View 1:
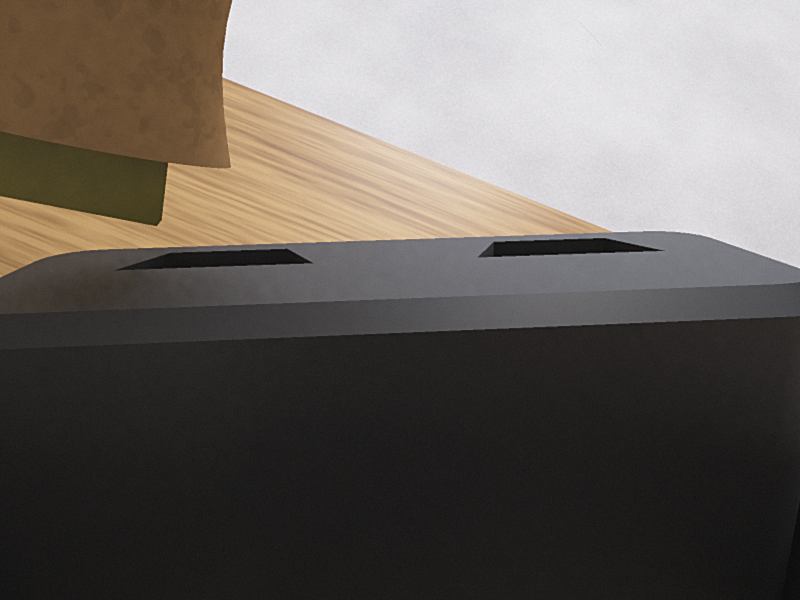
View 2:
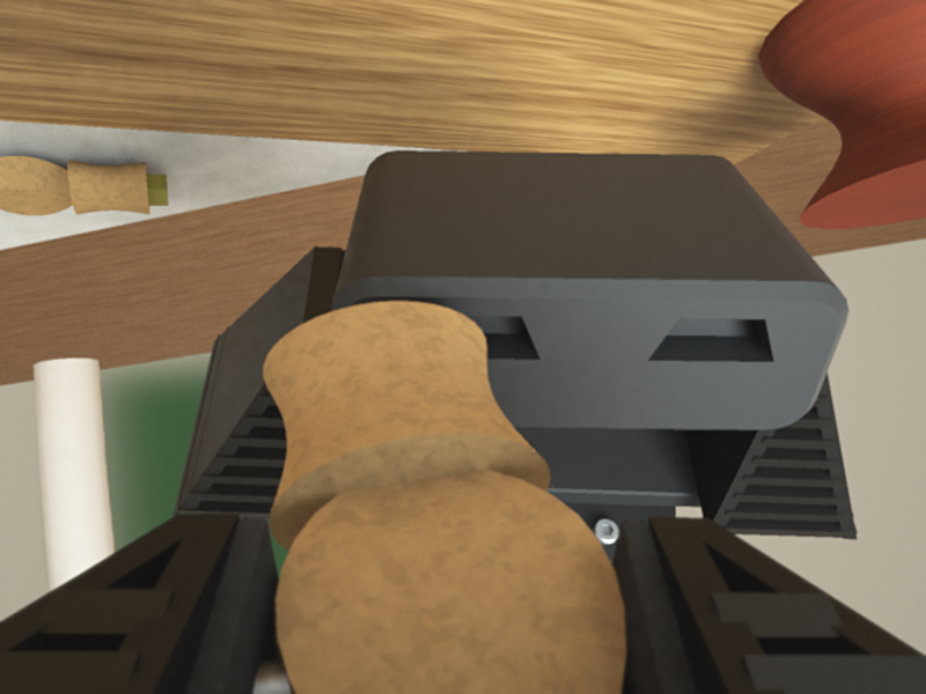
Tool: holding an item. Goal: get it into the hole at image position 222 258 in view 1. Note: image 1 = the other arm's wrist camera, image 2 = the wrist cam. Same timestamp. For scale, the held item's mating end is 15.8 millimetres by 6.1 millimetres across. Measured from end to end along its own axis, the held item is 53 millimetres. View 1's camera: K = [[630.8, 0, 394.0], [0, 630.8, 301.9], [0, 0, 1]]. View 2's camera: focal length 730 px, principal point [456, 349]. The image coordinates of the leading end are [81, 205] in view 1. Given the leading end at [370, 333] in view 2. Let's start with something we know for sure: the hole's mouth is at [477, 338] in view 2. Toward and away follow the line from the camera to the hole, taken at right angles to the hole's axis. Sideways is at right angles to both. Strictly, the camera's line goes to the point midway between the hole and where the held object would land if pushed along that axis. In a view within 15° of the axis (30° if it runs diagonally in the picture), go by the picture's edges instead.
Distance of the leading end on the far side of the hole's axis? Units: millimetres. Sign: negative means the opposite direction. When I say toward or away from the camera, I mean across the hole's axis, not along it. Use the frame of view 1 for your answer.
7.4
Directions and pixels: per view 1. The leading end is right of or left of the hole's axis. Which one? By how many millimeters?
11.1 mm left
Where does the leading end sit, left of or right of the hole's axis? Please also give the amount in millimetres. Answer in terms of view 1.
11.1 mm left
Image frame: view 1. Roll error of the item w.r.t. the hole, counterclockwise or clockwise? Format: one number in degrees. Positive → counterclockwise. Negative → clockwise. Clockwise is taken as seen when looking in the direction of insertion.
0.0
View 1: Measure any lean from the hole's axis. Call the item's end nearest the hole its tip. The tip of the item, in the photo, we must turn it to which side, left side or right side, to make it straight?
right
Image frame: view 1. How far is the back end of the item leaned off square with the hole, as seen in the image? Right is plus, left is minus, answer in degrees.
12.8°
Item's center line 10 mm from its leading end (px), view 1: [91, 91]
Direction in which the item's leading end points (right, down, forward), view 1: [-0.21, 0.94, 0.26]
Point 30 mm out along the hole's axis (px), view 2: [486, 520]
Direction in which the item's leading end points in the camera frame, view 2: [-0.23, -0.56, 0.80]
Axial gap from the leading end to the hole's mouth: 4.6 mm
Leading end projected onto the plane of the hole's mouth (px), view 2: [374, 312]
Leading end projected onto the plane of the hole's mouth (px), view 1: [90, 254]
